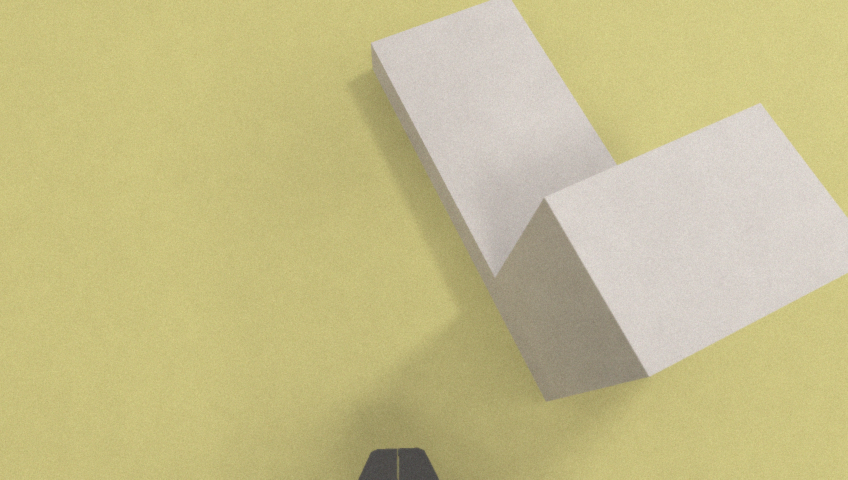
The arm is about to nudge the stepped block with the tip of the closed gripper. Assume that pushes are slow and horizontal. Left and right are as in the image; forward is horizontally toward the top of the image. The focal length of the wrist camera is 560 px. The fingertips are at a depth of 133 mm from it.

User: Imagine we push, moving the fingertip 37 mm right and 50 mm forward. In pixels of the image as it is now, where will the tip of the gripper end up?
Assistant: (536, 257)

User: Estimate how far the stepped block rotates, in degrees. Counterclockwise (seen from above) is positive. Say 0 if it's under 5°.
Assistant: 0

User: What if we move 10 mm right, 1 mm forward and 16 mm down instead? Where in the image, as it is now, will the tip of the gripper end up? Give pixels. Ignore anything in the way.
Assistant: (435, 450)

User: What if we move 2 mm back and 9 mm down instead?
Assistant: (397, 463)
